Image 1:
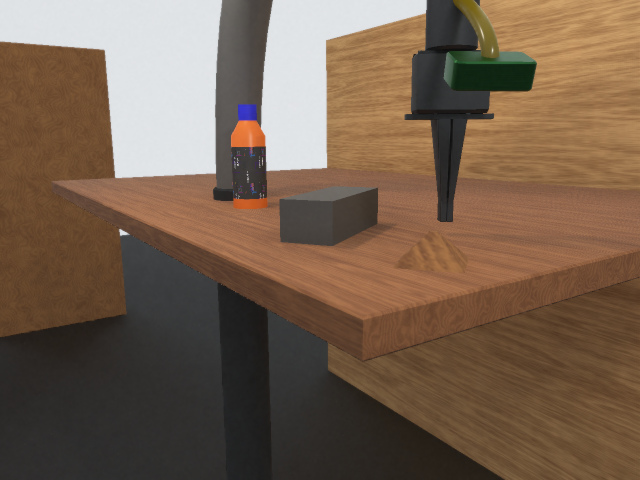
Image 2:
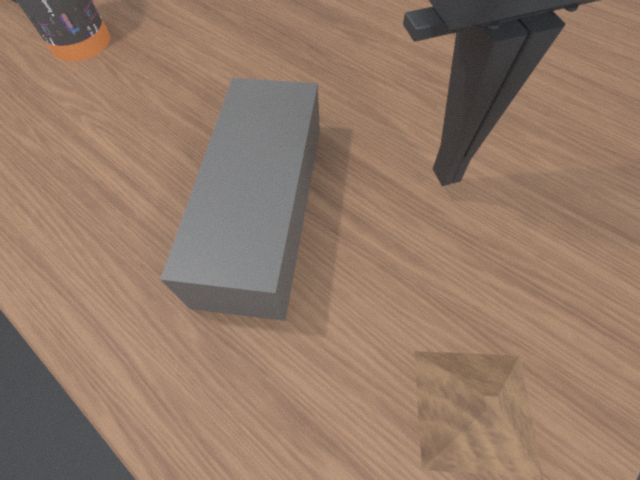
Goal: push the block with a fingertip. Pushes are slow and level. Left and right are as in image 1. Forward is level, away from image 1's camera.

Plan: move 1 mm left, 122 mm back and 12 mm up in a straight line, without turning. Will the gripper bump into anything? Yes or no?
No
